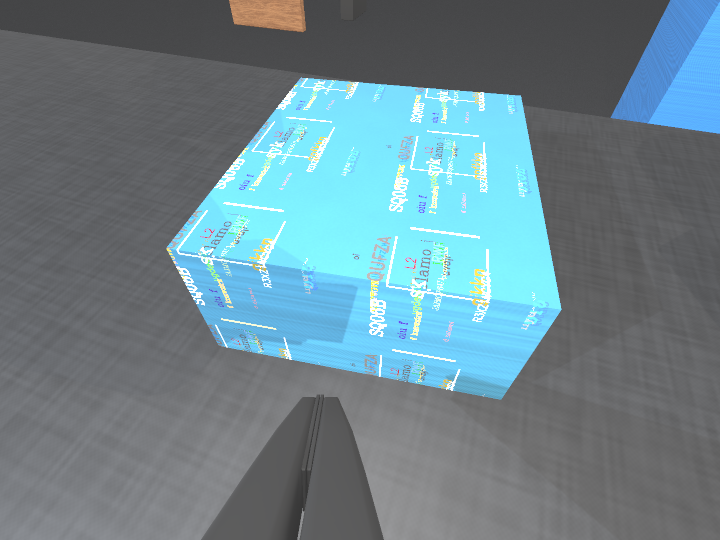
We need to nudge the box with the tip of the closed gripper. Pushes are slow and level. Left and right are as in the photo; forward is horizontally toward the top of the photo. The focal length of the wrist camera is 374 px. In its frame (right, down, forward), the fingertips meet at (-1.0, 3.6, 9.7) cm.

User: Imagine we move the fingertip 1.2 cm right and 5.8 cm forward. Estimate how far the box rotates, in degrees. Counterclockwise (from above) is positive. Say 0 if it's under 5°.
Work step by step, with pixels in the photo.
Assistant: The push goes from (320, 410) to (364, 251).
In the photo, it goes mostly up.
The center of mass is at (383, 209). Projected to the push's height, it's at (384, 182).
The push's line passes through the center of mass.
Pushing up, through the center of mass, slides it with almost no turn.
Answer: 0

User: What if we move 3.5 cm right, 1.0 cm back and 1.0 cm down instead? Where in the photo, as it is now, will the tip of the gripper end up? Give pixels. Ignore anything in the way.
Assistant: (454, 465)

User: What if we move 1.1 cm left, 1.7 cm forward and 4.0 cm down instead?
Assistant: (303, 408)

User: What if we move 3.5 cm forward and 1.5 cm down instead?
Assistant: (331, 328)

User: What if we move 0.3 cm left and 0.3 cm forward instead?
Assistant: (309, 398)

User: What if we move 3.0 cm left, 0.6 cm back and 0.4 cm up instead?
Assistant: (194, 428)

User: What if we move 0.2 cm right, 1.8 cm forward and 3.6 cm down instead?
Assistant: (338, 400)
